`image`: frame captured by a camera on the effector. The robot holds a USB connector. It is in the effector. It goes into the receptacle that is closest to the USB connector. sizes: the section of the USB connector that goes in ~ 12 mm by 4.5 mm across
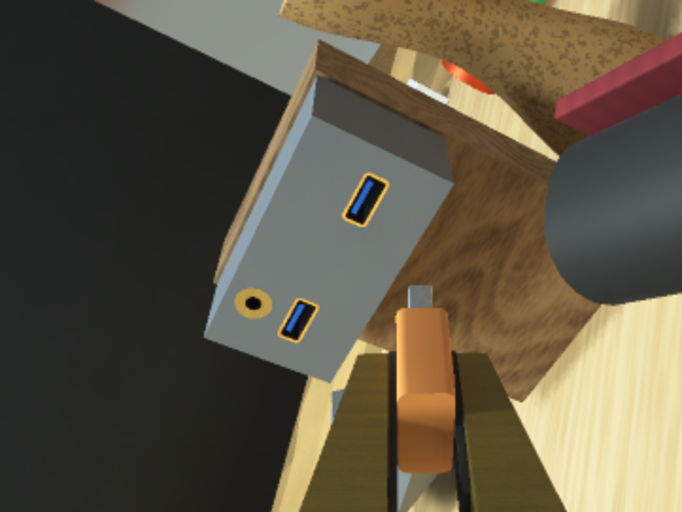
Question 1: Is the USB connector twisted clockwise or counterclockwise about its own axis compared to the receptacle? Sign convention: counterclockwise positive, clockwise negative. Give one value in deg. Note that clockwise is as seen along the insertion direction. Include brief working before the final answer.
Across its leading end, its midline runs from [408, 310] to [430, 310]
Matched to the receptacle, that would run from [409, 305] to [429, 314]
So it's rolled about 28° counterclockwise
=> +28

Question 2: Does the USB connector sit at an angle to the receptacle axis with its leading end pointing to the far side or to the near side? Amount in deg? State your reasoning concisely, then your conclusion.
Leading end at [419, 310]
30 mm back along its center line: [424, 409]
If it were straight, that would be at [430, 411]
The difference has a component of 2.8 px to the near side
At about 4.37 px/mm, that's 2.8 / 4.37 = 0.6 mm
Its rear end leans asin(0.6 / 30) = 1° that way, so its leading end points to the far side
=> far side, 1°

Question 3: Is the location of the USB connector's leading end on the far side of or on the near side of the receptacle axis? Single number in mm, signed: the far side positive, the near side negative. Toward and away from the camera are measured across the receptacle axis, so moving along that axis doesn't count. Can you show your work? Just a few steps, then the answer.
Leading end at [419, 310], receptacle at [365, 200]
Gap along the axis ≈ 43.9 mm
Pushed straight in, it lands at [408, 207]
Its miss has a component of 9.2 px to the far side
Scale that way ≈ 3.65 px/mm
Offset = 9.2 / 3.65 = 2.5 mm
=> +2.5
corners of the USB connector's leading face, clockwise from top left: [408, 284], [431, 284], [430, 334], [408, 334]
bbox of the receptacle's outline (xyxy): [344, 174, 387, 225]
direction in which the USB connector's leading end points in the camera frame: [-0.03, -0.56, 0.83]
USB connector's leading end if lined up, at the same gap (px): [367, 303]
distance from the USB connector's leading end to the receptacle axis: 10.6 mm
